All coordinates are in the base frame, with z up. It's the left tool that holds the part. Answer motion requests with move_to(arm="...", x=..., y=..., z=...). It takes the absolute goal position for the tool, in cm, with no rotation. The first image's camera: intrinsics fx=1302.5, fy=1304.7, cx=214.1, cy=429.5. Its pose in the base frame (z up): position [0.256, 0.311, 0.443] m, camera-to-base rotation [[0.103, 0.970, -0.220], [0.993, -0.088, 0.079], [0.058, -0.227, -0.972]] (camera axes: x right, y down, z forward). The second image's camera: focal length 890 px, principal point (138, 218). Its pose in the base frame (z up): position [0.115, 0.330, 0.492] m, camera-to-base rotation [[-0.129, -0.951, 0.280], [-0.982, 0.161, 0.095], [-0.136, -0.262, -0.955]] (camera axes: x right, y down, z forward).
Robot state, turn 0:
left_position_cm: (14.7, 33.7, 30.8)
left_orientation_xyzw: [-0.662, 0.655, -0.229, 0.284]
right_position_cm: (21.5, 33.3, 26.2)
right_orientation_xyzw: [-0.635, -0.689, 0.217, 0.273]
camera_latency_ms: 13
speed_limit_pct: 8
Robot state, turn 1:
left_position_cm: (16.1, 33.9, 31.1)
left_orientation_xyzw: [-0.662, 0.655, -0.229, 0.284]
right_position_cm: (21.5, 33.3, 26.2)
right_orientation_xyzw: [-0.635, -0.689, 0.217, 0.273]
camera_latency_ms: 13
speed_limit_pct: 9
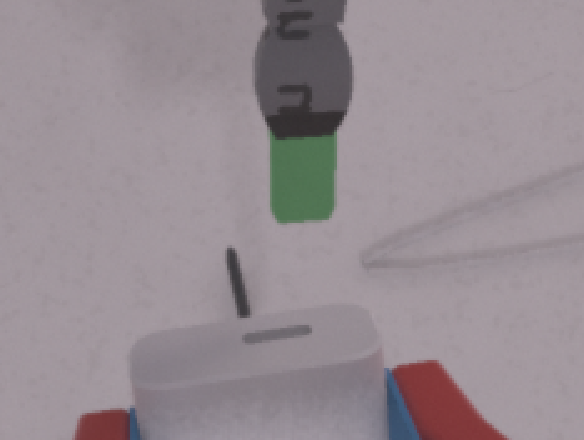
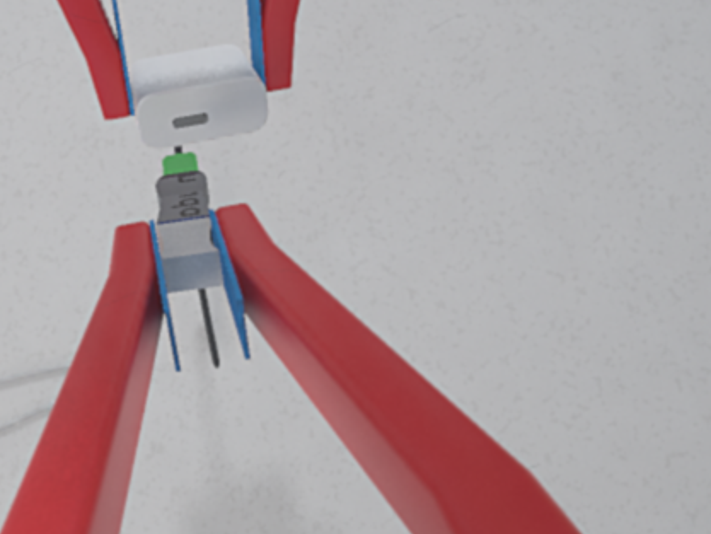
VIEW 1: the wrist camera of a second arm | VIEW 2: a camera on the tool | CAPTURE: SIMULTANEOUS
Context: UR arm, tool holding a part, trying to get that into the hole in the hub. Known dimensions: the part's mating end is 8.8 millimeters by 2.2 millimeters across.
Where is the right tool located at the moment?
(21.5, 33.3, 26.2)

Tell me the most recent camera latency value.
13 ms

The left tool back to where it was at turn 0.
move_to(arm="left", x=14.7, y=33.7, z=30.8)
